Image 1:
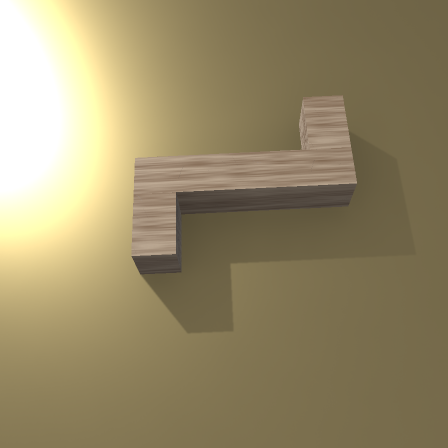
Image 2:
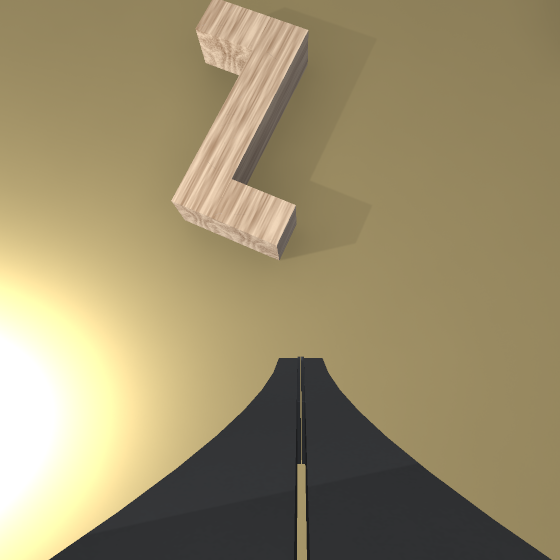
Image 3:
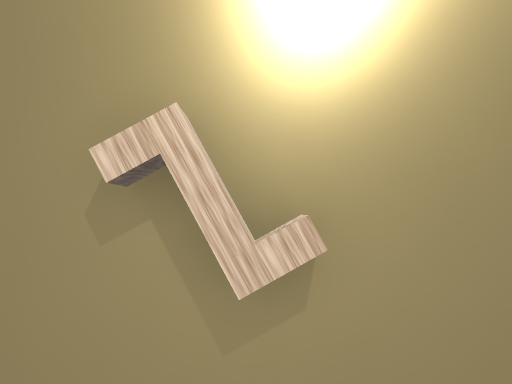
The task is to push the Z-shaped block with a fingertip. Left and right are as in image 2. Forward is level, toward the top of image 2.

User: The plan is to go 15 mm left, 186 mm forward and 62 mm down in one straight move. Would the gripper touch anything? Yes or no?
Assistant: Yes
